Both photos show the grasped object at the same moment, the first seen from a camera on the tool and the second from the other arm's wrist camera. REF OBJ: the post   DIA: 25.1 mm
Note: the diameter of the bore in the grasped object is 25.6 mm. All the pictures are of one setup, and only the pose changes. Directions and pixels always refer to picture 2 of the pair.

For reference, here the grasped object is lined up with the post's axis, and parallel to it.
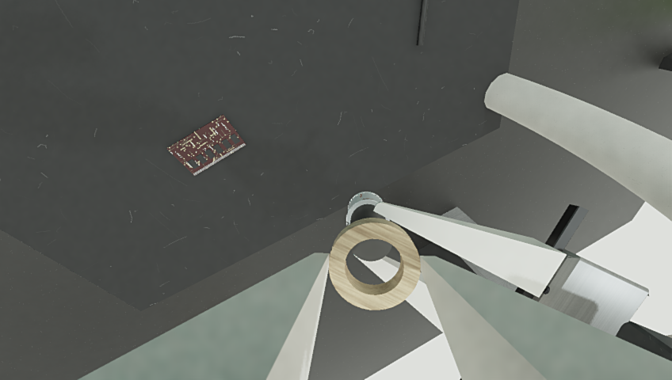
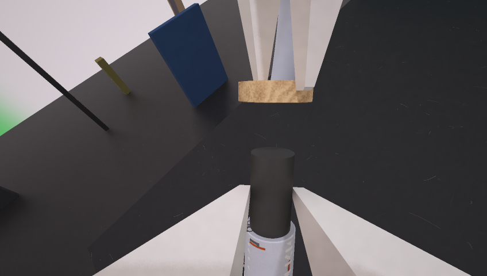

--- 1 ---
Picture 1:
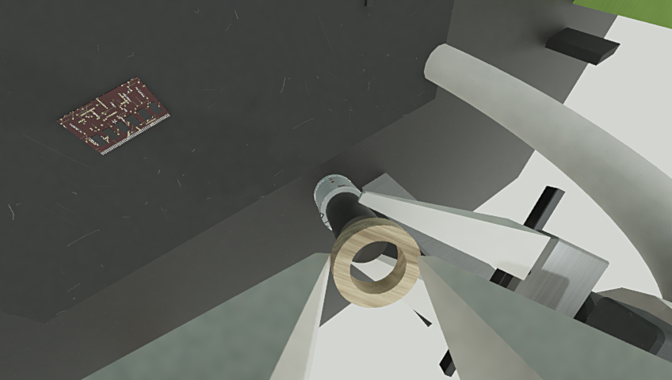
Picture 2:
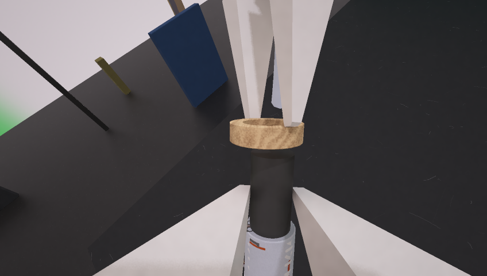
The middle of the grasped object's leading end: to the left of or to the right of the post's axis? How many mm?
left, 4.1 mm

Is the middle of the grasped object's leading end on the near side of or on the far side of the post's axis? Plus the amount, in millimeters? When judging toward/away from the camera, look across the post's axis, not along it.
near side, 4.4 mm
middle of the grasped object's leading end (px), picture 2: [265, 140]

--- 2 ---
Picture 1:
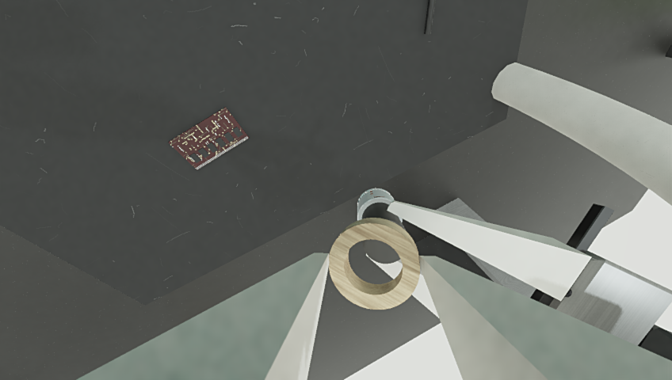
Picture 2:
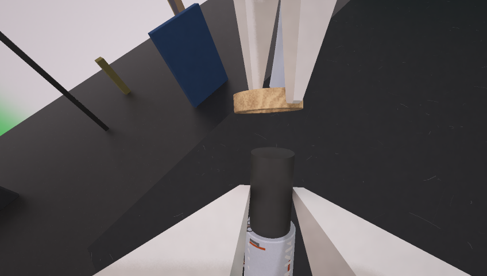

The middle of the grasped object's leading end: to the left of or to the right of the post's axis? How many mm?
left, 3.4 mm

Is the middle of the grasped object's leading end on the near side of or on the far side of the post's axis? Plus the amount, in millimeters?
far side, 6.2 mm
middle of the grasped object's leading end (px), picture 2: [268, 111]

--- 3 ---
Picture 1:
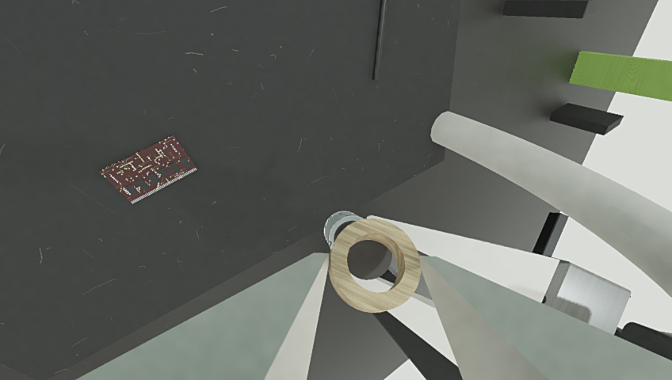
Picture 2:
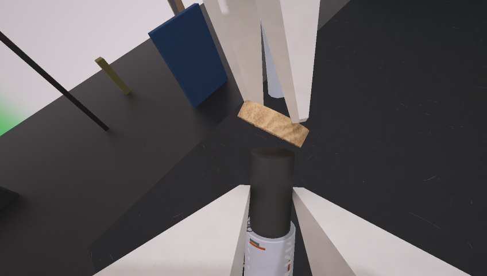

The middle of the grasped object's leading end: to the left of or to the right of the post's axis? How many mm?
left, 2.8 mm

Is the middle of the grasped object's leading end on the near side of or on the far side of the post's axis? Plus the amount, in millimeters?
far side, 0.1 mm
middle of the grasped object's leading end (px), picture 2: [268, 131]

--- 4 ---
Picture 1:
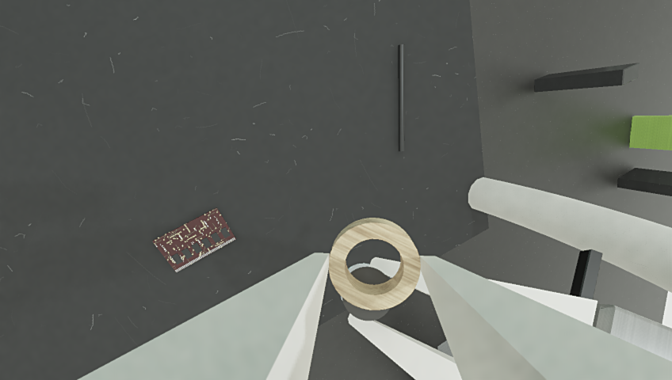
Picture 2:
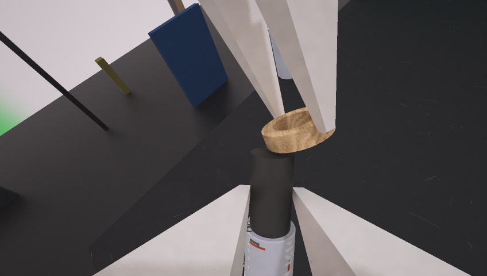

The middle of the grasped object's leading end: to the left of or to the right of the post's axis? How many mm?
right, 14.8 mm

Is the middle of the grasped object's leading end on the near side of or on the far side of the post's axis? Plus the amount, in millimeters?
far side, 5.9 mm
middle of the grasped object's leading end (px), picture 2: [299, 135]

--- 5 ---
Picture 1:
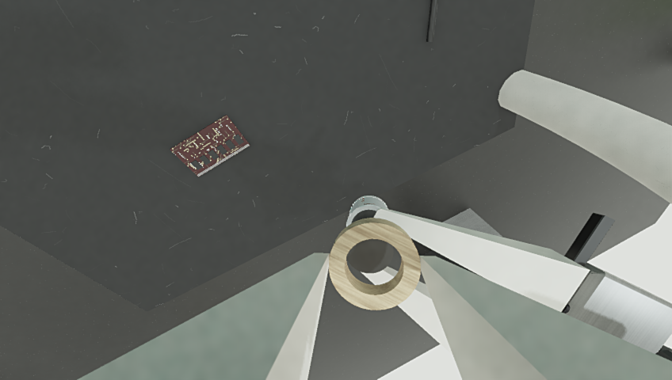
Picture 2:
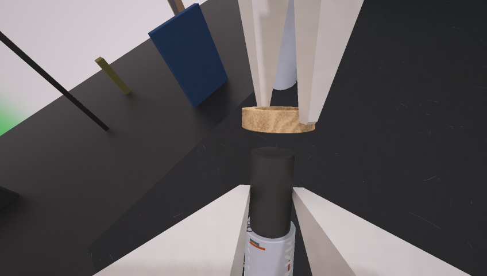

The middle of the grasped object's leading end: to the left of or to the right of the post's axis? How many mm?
right, 2.2 mm

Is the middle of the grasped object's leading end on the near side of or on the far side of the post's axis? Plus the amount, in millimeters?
near side, 1.2 mm
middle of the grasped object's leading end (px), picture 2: [277, 126]
